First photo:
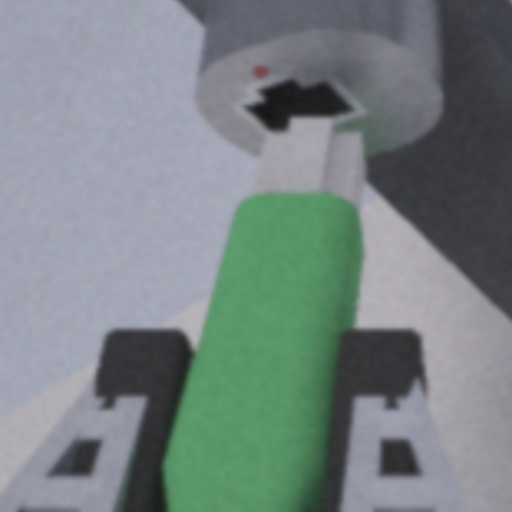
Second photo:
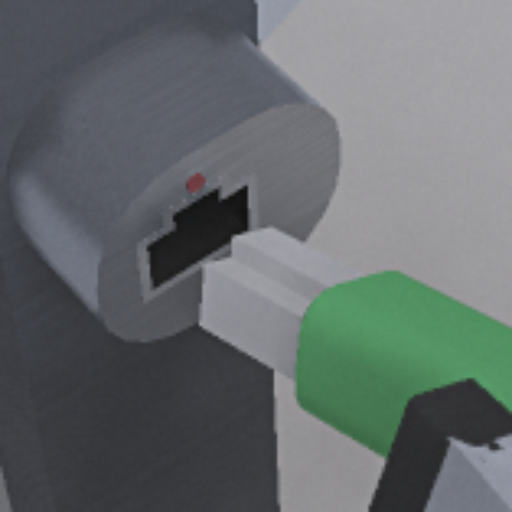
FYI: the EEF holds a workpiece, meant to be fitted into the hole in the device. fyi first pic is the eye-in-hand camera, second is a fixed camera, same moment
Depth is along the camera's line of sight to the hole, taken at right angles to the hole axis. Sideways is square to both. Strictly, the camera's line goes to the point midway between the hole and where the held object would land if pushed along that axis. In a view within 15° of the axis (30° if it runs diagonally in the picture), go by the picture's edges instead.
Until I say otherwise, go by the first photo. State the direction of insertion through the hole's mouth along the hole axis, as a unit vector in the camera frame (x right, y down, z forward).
[-0.04, -0.82, 0.57]
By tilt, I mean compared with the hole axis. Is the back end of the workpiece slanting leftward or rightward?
It slants leftward.
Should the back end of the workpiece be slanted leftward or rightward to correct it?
It should be slanted rightward.
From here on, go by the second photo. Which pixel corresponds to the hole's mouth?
[199, 237]
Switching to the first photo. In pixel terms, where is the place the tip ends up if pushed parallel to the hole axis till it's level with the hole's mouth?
[319, 116]
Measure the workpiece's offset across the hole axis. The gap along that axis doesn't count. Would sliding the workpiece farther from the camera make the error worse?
Yes
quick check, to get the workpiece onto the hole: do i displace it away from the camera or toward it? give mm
toward the camera, 1.4 mm
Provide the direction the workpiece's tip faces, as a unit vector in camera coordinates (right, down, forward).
[-0.01, -0.60, 0.80]
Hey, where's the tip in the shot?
[317, 152]
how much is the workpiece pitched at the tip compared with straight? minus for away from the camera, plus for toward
-18°
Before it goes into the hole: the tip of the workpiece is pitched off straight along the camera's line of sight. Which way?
Away from the lens
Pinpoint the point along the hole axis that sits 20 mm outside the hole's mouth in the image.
[287, 246]
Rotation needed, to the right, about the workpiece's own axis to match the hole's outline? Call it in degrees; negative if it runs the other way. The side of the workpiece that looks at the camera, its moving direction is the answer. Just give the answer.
-24
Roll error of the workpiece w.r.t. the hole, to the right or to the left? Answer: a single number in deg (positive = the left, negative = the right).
-24
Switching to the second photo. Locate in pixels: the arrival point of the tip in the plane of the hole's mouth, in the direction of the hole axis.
[211, 247]
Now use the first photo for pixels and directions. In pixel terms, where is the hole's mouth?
[299, 108]
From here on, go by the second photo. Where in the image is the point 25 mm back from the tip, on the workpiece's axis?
[425, 380]
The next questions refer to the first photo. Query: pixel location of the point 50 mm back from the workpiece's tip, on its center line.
[248, 494]
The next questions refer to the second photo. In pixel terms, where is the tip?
[245, 282]
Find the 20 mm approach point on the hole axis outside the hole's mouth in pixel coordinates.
[326, 366]
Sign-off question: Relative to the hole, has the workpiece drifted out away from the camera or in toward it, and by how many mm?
Out away from the camera, 3.0 mm
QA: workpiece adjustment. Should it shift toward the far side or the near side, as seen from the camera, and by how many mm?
Near side, 3.0 mm
